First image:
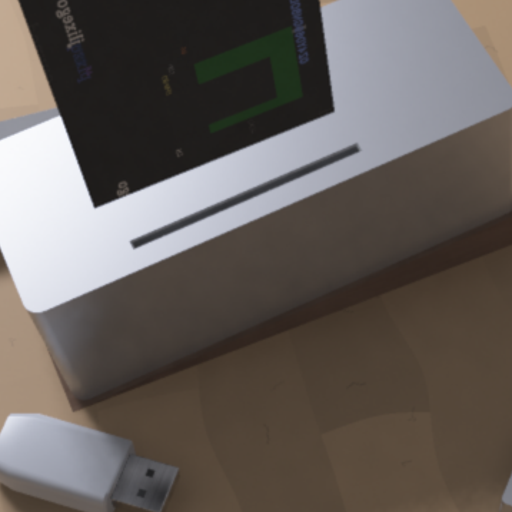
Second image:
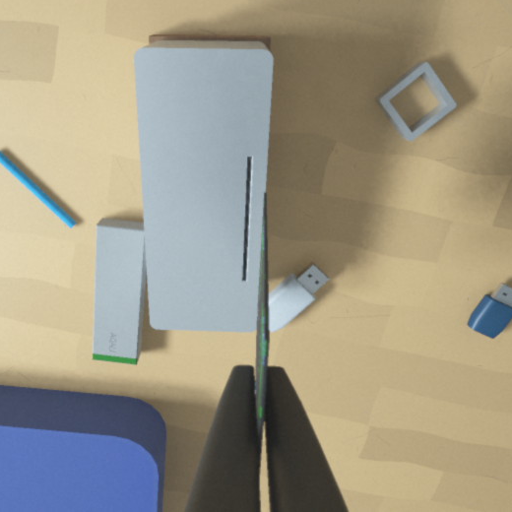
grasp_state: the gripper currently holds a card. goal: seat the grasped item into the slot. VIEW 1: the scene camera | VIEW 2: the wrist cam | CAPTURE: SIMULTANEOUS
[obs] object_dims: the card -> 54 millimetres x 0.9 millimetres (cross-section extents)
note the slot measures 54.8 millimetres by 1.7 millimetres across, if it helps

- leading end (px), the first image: [215, 158]
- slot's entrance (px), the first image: [246, 195]
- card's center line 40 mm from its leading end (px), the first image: [182, 23]
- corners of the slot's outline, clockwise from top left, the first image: [134, 240], [353, 145], [357, 151], [137, 246]
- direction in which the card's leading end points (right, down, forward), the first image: [0.10, 0.57, 0.81]
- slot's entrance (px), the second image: [246, 222]
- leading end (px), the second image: [261, 262]
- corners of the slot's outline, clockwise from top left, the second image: [247, 158], [251, 158], [246, 280], [242, 280]
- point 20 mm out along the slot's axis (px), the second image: [247, 244]
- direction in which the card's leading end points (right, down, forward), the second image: [0.09, -0.41, 0.91]
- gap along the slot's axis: 23.8 mm
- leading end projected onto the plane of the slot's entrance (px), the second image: [258, 235]
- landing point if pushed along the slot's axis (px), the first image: [233, 221]
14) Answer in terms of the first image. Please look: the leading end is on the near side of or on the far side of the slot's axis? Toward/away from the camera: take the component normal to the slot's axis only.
near side
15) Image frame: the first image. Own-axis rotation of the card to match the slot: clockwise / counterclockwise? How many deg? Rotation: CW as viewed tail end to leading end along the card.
0°
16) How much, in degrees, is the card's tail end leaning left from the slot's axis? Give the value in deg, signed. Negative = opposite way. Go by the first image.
-1
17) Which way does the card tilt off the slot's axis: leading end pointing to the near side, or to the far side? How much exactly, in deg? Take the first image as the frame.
near side, 3°
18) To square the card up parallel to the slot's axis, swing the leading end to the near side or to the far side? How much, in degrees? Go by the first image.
far side, 3°
